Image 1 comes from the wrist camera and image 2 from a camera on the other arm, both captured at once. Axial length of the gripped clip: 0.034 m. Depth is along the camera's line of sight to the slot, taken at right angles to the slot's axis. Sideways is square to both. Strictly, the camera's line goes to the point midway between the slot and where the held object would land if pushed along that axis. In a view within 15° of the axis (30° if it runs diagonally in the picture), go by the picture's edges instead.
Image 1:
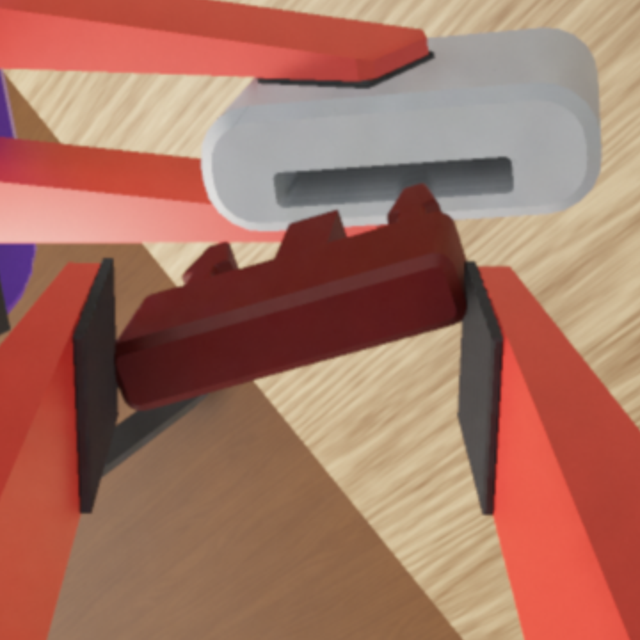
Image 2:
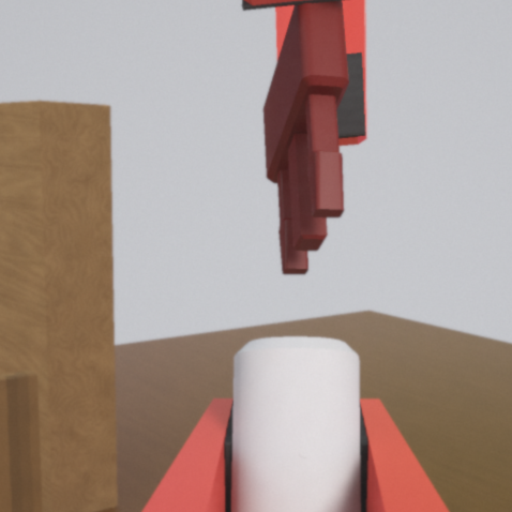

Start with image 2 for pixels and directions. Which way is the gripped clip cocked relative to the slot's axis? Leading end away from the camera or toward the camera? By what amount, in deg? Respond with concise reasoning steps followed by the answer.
Leading end at (310,245)
30 mm back along its center line: (299,77)
If it were straight, that would be at (310,68)
The difference has a component of 7.8 px away from the camera
At about 3.0 px/mm, that's 7.8 / 3.0 = 2.6 mm
Its tail end leans asin(2.6 / 30) = 5° that way, so its leading end points toward the camera
=> 5° toward
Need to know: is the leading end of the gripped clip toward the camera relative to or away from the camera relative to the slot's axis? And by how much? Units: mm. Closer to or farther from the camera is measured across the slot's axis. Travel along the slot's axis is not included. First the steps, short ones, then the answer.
Image 2: leading end at (310,245), slot at (312,363)
Image 1: leading end at (319,231), slot at (391,182)
Let g be the gap along the axis, d the offset away from image 2's camera, and s the offset to the right in image 2
s ≈ -0.3 mm
In image 2 it looks 18.5 mm out along the axis: 0.99 g - 0.15 d = 18.5
In image 1 it looks -5.6 mm across the axis (right is positive): 0.9 d + 0.45 s = -5.6
Solving: g = 17.8 mm, d = -6.1 mm
=> 6.1 mm toward
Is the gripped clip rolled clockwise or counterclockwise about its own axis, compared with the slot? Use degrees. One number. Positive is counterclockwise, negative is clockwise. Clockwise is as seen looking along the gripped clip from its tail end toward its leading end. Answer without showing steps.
12
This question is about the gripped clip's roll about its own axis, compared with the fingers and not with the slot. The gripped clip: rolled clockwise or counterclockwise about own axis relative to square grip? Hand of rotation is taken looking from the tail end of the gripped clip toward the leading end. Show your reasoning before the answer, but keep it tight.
Across its leading end, its midline runs from (297,244) to (323,245)
Square in the fingers, that would run from (297,246) to (323,243)
So it's rolled about 19° counterclockwise
=> Counterclockwise
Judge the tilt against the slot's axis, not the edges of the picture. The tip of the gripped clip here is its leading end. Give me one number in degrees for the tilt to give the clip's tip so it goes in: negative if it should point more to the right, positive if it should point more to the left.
+3°
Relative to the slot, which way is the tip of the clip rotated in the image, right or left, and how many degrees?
Right, 3 degrees
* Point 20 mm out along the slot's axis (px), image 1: (369,238)
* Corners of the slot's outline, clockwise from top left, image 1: (272,172), (511,155), (514,192), (277,208)
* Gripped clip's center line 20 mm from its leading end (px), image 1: (300,288)
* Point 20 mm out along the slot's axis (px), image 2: (312,242)
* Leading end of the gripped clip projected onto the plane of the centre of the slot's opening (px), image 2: (310,357)
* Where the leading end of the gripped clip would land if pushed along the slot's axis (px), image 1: (344,183)
